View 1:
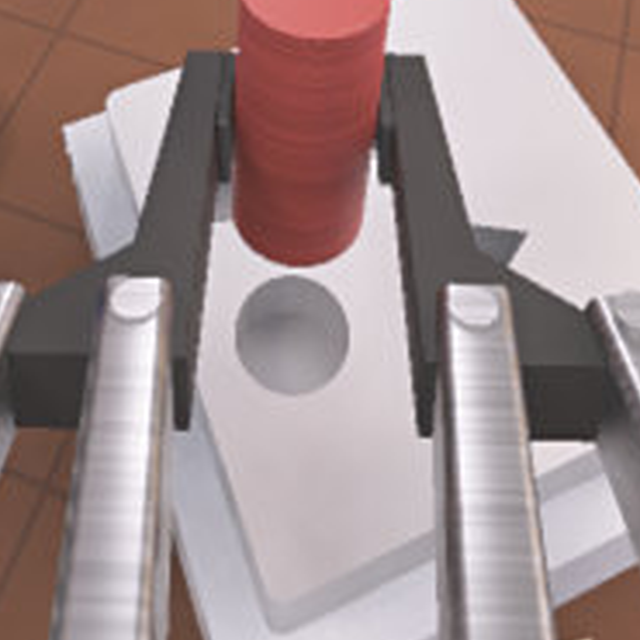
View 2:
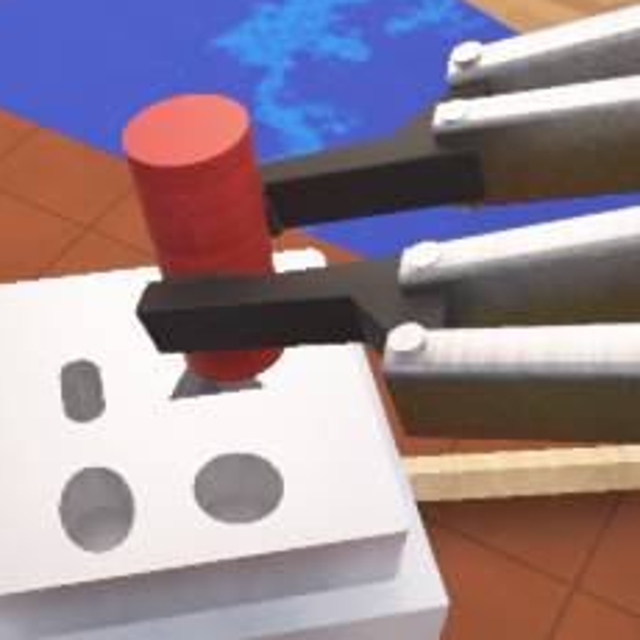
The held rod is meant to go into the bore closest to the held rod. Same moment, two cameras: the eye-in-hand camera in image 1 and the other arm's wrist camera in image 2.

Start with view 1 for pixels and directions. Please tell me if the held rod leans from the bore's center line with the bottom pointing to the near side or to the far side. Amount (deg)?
near side, 10°
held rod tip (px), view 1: [297, 207]
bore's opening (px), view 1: [292, 333]
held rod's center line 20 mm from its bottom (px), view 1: [305, 103]
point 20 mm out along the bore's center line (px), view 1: [294, 275]
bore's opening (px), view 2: [238, 487]
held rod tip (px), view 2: [234, 345]
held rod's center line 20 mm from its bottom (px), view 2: [212, 247]
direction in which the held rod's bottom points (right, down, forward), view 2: [0.12, 0.62, 0.77]
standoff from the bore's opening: 39.7 mm
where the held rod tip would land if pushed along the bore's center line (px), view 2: [238, 487]
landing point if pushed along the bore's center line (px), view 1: [292, 332]
